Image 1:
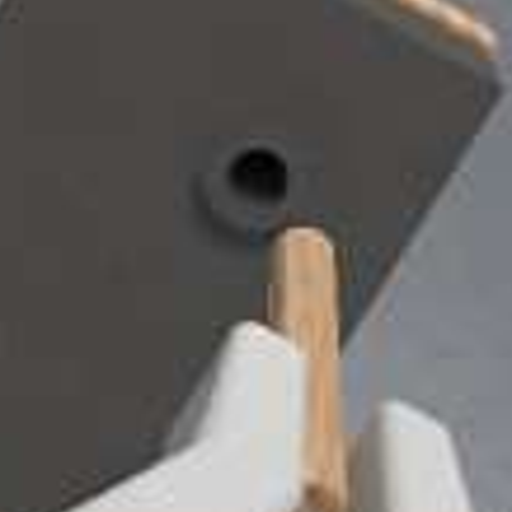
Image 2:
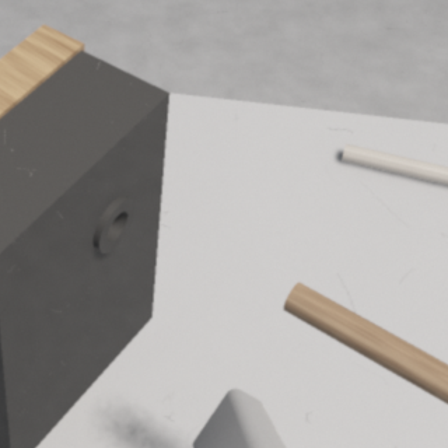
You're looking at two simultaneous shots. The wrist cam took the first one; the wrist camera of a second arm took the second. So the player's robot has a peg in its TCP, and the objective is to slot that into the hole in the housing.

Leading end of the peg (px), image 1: (302, 257)
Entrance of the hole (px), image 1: (258, 178)
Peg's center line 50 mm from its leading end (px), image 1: (302, 436)
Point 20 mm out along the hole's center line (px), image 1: (255, 222)
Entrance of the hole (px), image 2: (117, 226)
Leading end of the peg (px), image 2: (291, 296)
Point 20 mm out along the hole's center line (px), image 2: (190, 269)
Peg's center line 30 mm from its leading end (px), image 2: (429, 373)
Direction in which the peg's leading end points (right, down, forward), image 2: [-0.75, -0.42, 0.51]
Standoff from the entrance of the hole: 42 mm
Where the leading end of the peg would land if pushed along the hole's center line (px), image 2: (127, 203)
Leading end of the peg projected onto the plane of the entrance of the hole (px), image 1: (301, 158)
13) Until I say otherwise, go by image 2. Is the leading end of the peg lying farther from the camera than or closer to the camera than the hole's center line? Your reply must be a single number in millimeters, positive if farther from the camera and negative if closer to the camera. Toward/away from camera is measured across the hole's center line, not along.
-2
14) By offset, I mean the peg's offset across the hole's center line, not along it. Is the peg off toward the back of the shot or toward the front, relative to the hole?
Toward the front
